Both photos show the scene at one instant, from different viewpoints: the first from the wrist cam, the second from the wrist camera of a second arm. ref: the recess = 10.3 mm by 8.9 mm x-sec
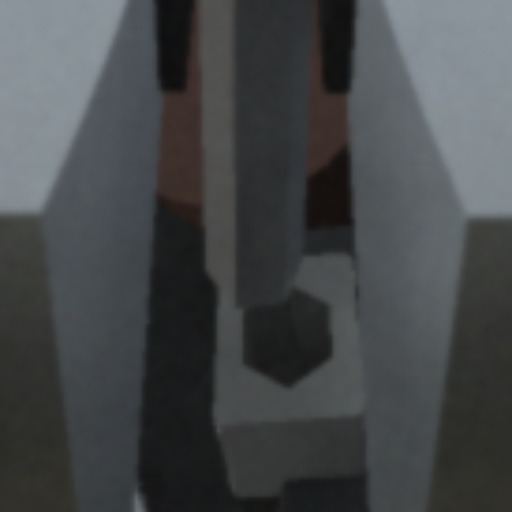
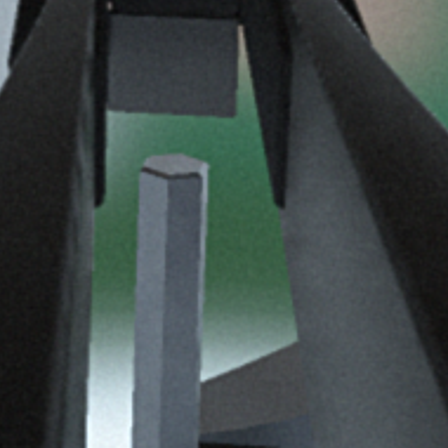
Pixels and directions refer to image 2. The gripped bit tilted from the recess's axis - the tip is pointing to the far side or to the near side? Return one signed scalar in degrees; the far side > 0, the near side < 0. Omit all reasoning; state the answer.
8
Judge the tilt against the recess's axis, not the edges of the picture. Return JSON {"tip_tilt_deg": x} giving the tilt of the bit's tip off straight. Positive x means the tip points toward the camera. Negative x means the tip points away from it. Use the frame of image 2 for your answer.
{"tip_tilt_deg": -8}
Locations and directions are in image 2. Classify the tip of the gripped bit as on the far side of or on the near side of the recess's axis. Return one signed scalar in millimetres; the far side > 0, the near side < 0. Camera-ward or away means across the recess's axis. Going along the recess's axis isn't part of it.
2
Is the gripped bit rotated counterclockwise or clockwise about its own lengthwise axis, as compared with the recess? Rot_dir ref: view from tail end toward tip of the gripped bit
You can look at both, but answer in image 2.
Clockwise
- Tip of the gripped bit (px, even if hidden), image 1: (254, 267)
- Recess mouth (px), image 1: (287, 333)
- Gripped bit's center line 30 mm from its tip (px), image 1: (256, 30)
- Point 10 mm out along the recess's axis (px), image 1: (274, 268)
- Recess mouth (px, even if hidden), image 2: (174, 90)
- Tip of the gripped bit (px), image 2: (174, 163)
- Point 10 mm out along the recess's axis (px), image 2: (172, 164)
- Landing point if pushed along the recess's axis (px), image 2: (176, 84)
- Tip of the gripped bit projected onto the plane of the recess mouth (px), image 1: (268, 337)
